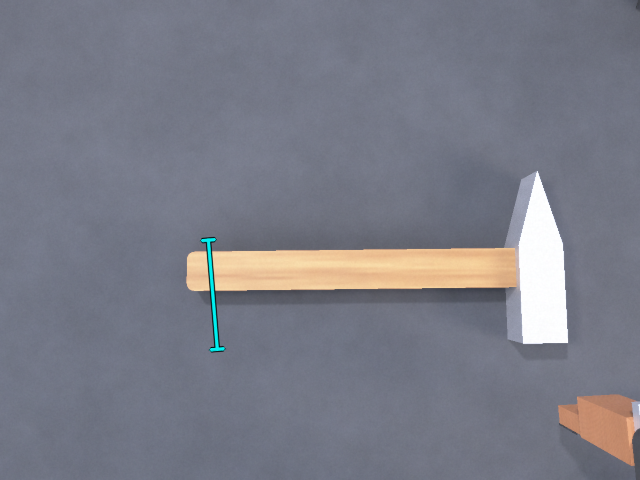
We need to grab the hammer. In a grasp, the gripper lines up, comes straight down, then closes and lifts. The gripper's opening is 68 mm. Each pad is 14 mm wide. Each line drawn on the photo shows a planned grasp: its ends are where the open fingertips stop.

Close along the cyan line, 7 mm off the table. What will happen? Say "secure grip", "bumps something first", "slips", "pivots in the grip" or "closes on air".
pivots in the grip
